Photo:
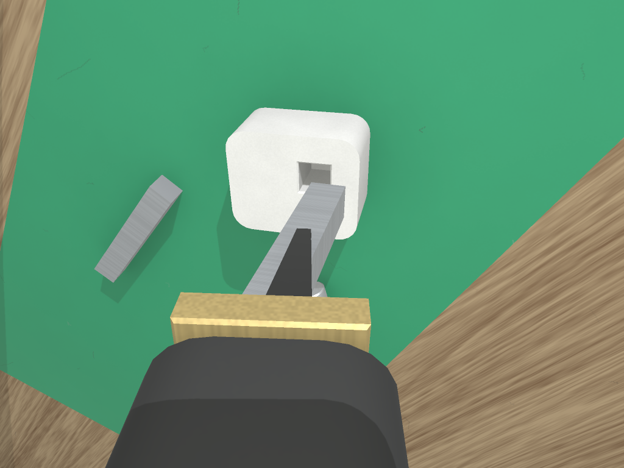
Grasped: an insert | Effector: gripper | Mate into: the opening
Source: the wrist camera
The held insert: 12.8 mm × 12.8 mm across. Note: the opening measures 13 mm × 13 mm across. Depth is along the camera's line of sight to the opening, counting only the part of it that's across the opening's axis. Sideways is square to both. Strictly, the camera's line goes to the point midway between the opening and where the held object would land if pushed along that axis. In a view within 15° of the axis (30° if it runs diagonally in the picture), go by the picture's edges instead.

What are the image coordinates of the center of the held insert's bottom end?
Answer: [327, 199]
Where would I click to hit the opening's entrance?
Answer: [314, 179]
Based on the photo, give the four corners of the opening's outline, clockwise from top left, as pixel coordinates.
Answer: [298, 163], [330, 166], [329, 195], [298, 191]
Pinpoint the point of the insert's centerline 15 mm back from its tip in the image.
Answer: [318, 218]
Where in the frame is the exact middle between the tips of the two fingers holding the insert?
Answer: [303, 256]
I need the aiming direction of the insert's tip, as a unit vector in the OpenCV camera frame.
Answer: [0.24, -0.48, 0.85]
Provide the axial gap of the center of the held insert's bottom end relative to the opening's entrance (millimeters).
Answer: 16.6
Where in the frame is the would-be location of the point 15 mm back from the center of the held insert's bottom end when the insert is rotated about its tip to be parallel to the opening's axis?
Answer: [318, 220]
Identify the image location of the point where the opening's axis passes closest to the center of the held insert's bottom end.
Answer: [303, 199]
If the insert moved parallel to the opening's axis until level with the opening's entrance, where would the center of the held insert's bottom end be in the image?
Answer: [336, 179]
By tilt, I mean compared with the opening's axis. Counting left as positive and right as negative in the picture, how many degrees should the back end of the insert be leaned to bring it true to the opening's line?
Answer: -2°
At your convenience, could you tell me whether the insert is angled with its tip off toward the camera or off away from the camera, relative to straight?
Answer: Away
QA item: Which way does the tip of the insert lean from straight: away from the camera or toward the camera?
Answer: The tip leans 3° away from the camera.
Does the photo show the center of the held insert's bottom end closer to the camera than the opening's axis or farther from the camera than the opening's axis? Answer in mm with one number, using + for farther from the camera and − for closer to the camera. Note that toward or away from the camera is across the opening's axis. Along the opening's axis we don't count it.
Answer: -4.2
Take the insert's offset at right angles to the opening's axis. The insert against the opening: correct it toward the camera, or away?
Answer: away
